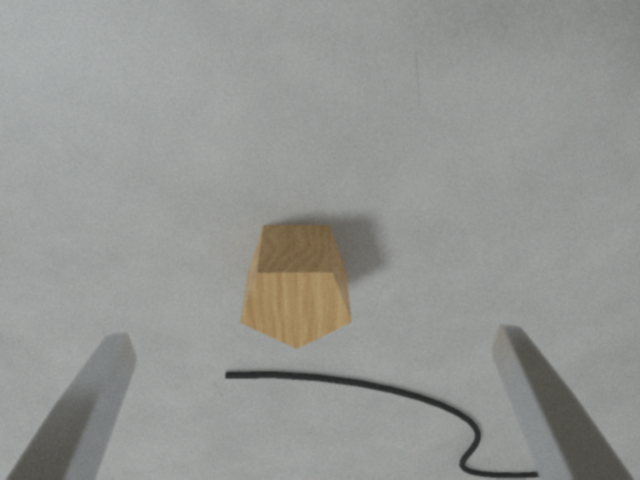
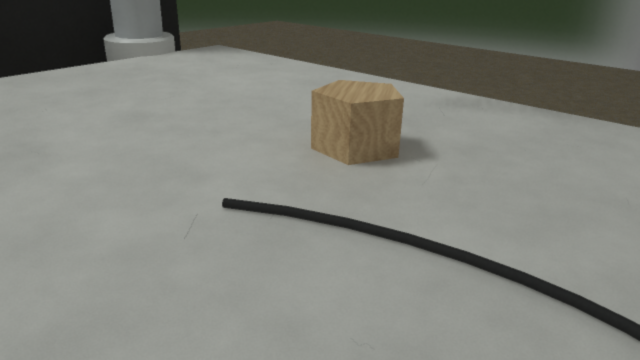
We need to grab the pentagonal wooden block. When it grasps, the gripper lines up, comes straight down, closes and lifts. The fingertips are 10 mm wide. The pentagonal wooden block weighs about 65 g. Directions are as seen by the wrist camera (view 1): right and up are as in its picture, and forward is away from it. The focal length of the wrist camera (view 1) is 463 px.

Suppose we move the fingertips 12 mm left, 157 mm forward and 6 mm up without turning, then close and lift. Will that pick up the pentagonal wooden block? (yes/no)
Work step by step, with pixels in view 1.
Open fingertips: (223, 271) and (367, 268)
Their height above the table: 23 mm
Way in: clear.
The fingers overlap it by 19 mm from their tips.
Width at the pads: 51 mm
Once gripped, the pads press on it about 20° from head-on.
Weight: about 65 g
Center of mass: (296, 283), 12 mm horizontally from the middle of where it's gripped
The pads can hold that.
Answer: yes

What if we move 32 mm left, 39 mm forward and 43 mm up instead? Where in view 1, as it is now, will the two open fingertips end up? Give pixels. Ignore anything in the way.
(78, 175) and (344, 171)

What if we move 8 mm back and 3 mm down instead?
(117, 366) and (509, 358)

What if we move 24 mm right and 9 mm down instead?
(238, 384) and (600, 376)

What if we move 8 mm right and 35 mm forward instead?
(208, 318) and (479, 312)
